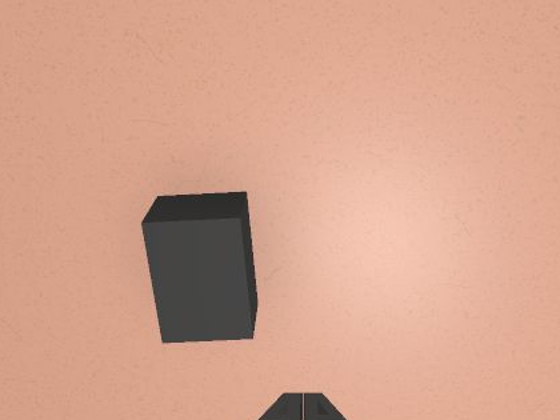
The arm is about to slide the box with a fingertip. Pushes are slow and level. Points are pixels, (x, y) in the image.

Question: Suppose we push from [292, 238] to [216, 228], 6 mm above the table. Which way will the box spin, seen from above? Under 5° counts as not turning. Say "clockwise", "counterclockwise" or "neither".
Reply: counterclockwise
